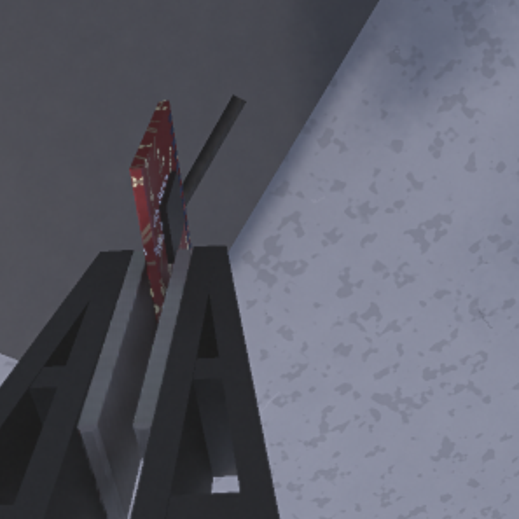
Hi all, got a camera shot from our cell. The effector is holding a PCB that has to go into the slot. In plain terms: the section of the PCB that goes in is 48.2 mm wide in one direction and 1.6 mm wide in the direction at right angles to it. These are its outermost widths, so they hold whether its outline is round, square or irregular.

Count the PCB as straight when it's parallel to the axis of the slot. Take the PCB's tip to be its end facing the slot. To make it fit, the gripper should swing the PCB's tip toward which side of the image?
Left
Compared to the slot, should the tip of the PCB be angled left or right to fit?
Left.
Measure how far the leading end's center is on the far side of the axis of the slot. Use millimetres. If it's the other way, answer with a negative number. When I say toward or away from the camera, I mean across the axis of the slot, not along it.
-4
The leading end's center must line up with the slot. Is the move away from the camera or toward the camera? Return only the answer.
away
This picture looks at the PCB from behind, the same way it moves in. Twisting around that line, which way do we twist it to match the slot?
Clockwise.
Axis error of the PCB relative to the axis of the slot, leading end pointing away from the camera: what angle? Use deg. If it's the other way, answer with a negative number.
-0.7
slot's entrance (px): (178, 205)
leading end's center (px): (185, 241)
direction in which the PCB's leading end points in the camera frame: [-0.12, -0.39, 0.91]
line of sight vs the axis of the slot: 22.1°
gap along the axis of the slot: 26 mm
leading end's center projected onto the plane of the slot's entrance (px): (190, 186)
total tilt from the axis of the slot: 3.0°
